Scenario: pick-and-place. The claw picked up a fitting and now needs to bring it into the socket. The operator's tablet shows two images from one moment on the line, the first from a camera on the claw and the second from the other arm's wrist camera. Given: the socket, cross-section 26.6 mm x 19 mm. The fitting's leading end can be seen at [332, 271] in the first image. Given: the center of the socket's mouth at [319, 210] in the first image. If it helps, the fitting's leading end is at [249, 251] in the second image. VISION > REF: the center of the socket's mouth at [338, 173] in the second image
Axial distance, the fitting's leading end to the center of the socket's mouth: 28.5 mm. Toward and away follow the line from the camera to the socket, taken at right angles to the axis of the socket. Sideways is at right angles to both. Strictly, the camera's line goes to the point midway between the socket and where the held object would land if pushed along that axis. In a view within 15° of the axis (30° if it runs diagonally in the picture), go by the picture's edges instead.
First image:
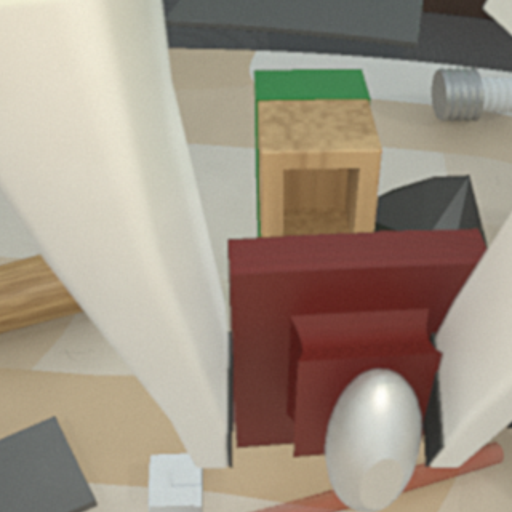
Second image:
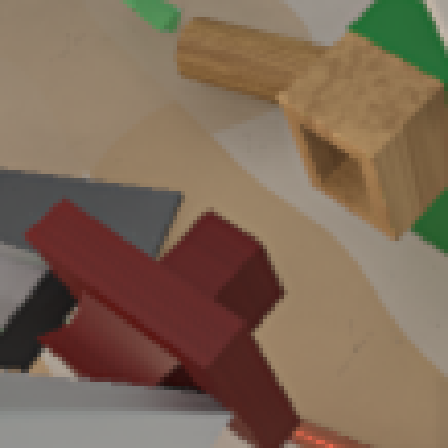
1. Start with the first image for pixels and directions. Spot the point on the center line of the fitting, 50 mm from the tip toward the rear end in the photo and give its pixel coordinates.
[373, 447]

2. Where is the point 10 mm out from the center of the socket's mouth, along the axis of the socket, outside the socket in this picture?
[323, 235]

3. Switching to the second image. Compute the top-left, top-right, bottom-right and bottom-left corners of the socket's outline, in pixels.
[298, 121], [358, 160], [377, 221], [321, 184]

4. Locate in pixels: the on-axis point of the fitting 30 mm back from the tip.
[150, 360]

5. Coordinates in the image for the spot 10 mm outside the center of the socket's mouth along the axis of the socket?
[310, 202]

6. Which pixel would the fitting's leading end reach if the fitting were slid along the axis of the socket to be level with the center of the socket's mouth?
[335, 163]

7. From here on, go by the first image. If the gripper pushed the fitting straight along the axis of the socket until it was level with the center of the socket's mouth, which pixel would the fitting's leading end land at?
[321, 197]

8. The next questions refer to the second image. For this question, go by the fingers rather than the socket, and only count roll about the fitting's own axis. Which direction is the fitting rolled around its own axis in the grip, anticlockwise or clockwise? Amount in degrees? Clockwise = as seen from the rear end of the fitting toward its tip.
0°

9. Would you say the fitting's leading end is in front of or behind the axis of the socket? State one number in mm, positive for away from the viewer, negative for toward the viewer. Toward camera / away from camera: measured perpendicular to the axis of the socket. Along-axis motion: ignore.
-3.8

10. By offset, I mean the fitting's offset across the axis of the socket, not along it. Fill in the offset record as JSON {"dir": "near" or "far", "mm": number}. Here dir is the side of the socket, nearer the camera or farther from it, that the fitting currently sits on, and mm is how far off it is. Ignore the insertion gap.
{"dir": "near", "mm": 3.8}

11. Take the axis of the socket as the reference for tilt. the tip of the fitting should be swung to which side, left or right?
right

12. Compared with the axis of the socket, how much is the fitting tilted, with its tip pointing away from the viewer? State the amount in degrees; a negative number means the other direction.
+3

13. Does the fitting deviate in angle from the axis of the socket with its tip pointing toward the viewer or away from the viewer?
away

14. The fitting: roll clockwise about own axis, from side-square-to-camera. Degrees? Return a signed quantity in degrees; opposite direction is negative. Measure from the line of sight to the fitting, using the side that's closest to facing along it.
-31

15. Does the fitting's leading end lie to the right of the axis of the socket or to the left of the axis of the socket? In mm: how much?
left, 2.1 mm

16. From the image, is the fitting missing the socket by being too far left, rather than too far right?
Yes

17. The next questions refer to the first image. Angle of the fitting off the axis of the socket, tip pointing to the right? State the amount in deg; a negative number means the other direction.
-3

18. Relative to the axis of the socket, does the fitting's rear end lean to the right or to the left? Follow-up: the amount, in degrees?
right, 3°
